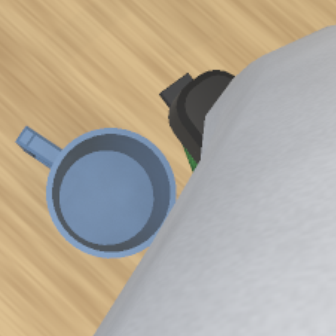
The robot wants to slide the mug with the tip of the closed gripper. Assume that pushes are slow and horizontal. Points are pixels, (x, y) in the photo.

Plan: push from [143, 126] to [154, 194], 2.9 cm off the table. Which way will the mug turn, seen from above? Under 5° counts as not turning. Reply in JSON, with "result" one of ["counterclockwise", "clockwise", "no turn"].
{"result": "clockwise"}
